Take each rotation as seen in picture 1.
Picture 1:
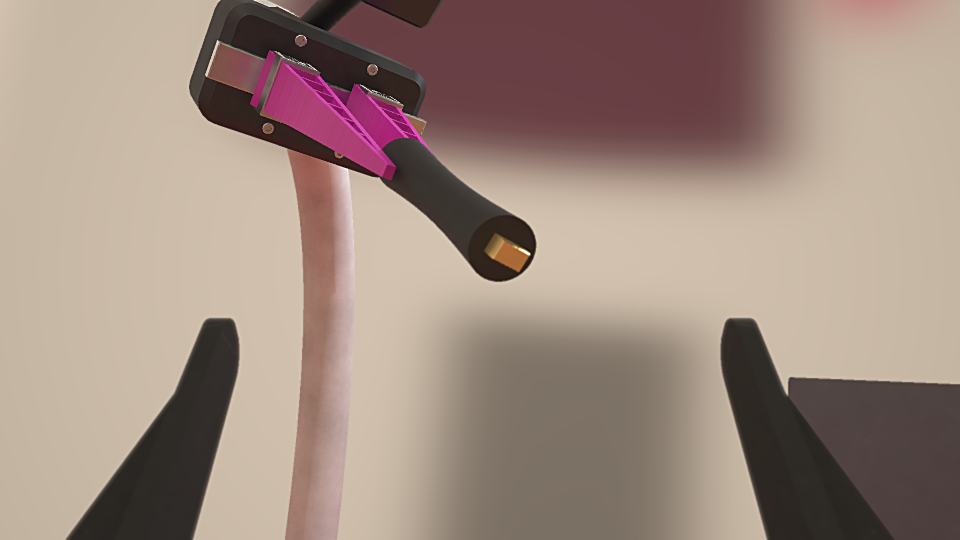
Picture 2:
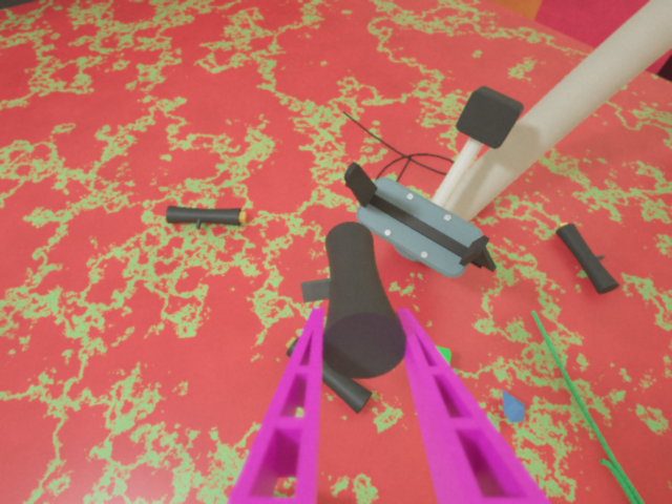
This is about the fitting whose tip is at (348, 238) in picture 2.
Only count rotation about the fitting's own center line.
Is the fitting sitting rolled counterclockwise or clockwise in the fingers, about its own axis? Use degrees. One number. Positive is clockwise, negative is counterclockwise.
8.9

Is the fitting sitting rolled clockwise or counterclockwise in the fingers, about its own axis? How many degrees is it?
clockwise, 8.9°
